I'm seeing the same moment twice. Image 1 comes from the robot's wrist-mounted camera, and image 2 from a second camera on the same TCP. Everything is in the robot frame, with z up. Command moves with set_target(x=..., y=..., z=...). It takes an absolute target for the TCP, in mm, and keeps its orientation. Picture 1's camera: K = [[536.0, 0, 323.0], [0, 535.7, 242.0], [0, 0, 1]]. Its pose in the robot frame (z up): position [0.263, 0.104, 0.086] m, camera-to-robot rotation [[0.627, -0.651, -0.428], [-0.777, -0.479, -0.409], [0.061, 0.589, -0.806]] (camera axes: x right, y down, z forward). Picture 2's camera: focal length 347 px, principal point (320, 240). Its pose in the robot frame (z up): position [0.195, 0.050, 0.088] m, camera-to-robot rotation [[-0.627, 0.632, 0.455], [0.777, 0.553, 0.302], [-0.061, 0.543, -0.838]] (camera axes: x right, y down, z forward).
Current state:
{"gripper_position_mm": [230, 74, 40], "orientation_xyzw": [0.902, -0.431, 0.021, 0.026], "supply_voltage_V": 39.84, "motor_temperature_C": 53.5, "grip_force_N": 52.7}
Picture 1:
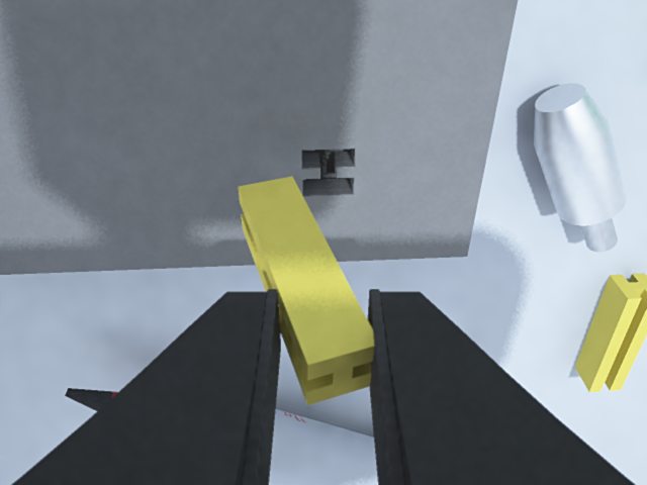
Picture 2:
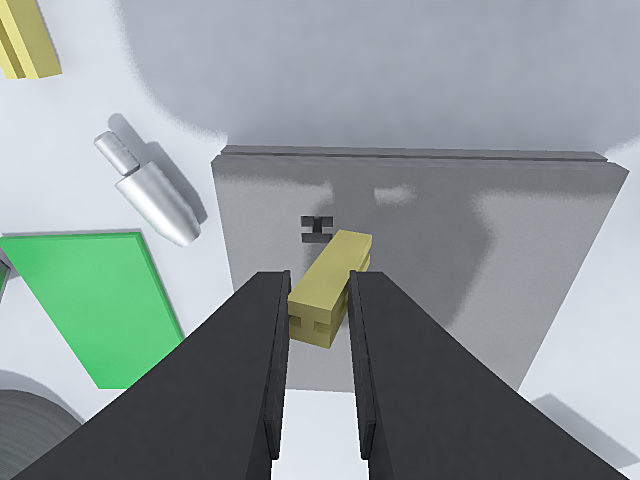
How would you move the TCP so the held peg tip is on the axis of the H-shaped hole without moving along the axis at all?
set_target(x=236, y=67, z=40)

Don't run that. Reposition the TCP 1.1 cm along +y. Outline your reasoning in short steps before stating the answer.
Now at [230, 74, 40]
Move by [0, 11, 0]
x: 230 + 0 = 230
y: 74 + 11 = 85
z: 40 + 0 = 40
Answer: set_target(x=230, y=85, z=40)
